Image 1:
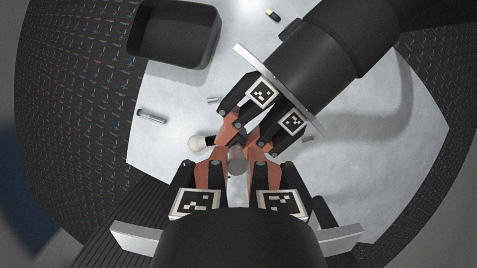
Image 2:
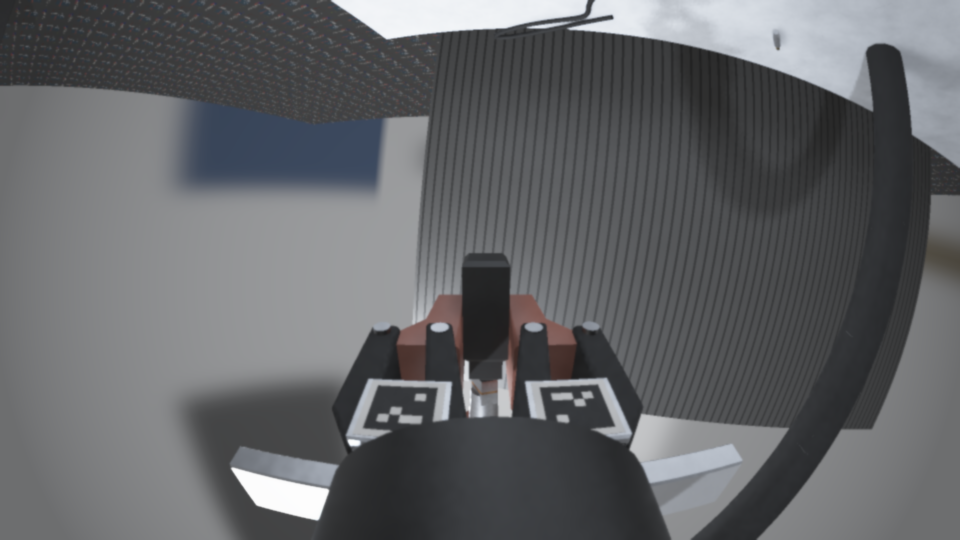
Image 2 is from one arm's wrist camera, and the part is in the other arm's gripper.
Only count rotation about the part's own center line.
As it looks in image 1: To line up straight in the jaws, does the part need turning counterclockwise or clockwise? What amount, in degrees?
31.1° clockwise

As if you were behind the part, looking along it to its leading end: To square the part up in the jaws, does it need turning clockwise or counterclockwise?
Clockwise
